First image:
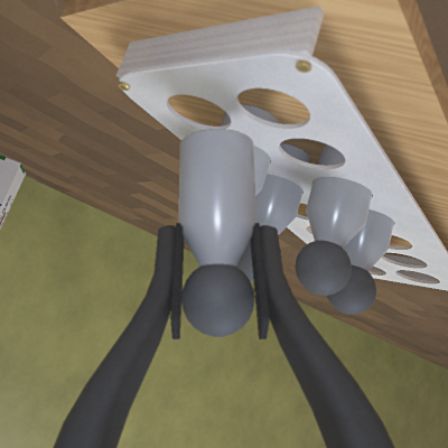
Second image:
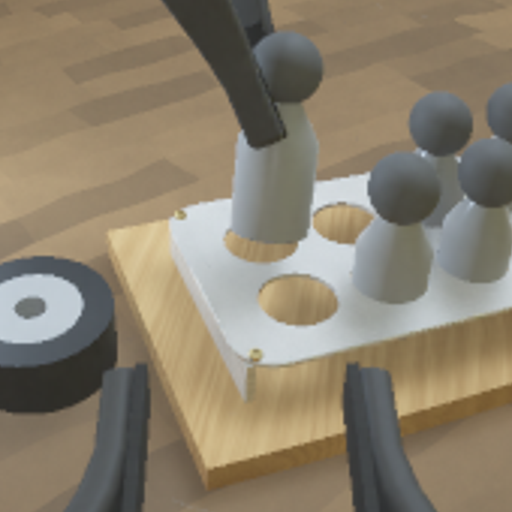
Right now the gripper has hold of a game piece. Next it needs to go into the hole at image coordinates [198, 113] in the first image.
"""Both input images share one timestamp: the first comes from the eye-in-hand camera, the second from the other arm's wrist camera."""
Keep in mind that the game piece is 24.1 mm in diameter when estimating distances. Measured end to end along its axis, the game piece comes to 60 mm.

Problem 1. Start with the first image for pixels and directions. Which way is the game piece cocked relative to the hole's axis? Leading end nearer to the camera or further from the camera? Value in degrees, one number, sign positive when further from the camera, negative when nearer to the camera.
+3

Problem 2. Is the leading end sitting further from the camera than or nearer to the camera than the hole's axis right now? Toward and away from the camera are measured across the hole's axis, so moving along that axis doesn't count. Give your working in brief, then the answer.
The first image: leading end at (216, 143), hole at (198, 113)
The second image: leading end at (269, 231), hole at (298, 298)
Let g be the gap along the axis, d the offset away from the first image's camera, and s the offset to the right in the first image
s ≈ 9.3 mm
In the first image it looks 7.3 mm out along the axis: 0.91 g + 0.42 d - 0.01 s = 7.3
In the second image it looks -10.6 mm across the axis (right is positive): 0.96 d + 0.29 s = -10.6
Solving: g = 14.5 mm, d = -13.9 mm
So: Nearer
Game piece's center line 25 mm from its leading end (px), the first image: (217, 217)
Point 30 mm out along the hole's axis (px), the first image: (171, 188)
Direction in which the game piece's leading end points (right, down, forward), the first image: [0.00, -0.94, 0.33]
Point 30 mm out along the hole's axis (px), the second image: (305, 217)
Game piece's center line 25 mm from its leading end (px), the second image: (277, 151)
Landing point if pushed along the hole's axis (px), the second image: (267, 269)
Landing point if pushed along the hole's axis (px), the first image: (229, 105)
